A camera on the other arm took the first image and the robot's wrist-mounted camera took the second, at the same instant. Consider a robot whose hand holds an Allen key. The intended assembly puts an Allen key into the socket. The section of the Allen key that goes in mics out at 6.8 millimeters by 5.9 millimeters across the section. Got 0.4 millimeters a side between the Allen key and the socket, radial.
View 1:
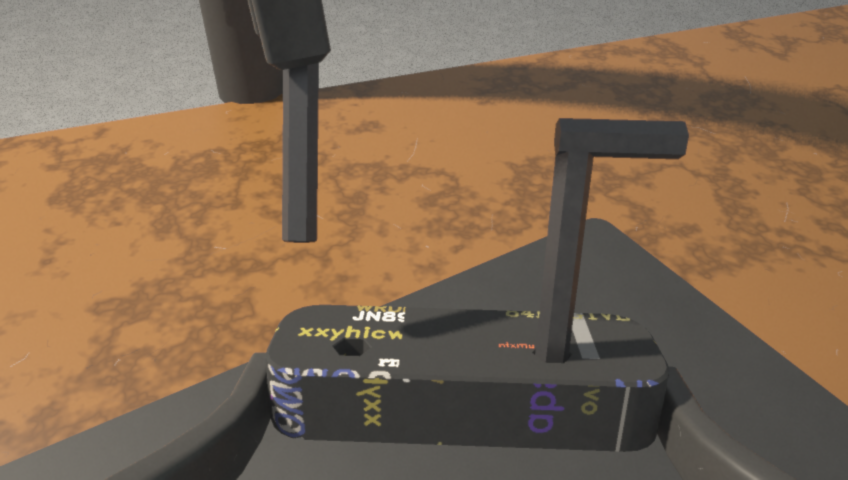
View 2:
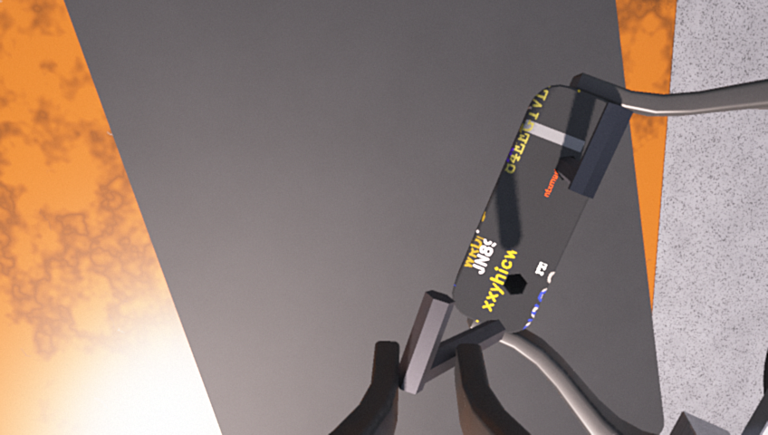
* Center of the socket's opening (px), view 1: (351, 346)
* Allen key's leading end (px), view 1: (299, 242)
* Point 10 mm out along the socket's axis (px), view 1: (350, 303)
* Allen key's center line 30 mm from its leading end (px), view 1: (300, 86)
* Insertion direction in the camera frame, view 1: [-0.02, 0.92, 0.40]
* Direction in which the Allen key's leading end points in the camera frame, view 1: [-0.02, 1.00, 0.05]
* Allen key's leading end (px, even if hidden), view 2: (495, 329)
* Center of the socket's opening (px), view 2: (515, 284)
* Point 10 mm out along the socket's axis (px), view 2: (515, 292)
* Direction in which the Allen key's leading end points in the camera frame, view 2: [0.50, -0.03, 0.86]
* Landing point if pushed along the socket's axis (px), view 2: (496, 308)
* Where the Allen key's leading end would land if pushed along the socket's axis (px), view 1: (305, 338)
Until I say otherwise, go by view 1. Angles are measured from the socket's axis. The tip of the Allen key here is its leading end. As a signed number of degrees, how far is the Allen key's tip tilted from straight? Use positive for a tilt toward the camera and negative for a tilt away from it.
+20°
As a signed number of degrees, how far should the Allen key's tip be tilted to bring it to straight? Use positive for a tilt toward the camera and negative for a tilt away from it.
-20°
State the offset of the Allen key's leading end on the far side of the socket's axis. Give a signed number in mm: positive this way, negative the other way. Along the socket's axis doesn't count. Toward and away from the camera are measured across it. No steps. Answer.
4
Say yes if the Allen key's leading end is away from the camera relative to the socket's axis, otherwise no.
Yes
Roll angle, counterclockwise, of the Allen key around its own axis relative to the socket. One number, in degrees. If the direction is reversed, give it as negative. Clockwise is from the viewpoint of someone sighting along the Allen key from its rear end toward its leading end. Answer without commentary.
3
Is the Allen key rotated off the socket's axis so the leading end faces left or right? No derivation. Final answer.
Left
